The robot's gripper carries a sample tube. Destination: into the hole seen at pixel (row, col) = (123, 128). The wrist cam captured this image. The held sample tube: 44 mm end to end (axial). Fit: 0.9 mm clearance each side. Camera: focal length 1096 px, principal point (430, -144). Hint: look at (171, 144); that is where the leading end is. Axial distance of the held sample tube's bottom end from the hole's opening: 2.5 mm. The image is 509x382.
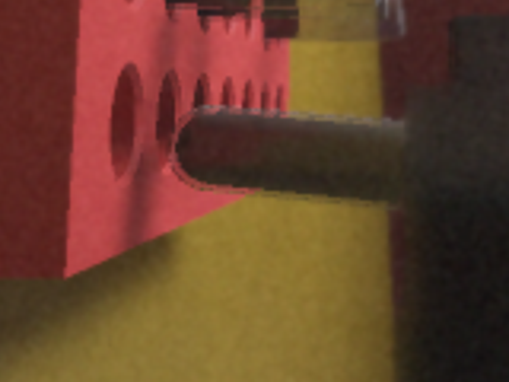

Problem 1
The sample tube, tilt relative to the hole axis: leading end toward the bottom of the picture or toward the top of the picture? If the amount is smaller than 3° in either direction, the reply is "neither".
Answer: Up
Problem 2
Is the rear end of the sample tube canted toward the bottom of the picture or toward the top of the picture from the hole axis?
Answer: Down
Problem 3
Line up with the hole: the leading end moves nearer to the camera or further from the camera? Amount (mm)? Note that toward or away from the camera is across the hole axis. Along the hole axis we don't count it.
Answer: 7.9 mm nearer
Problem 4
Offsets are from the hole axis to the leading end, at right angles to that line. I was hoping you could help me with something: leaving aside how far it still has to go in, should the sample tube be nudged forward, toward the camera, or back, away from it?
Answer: forward
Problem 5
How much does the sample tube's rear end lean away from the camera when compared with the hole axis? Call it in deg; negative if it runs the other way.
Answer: -10
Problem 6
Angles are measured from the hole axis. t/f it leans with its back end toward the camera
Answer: true
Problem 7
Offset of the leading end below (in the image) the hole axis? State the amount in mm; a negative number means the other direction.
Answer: 2.1
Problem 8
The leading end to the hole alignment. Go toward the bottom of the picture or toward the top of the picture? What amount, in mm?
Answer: 2.1 mm up
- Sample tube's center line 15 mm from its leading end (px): (306, 156)
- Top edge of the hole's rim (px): (130, 69)
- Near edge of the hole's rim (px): (112, 123)
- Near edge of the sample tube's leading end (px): (163, 143)
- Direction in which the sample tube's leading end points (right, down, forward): [-0.98, -0.03, 0.20]
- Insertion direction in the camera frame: [-1.00, 0.02, 0.01]
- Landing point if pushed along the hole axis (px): (147, 144)
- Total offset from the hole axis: 8.2 mm
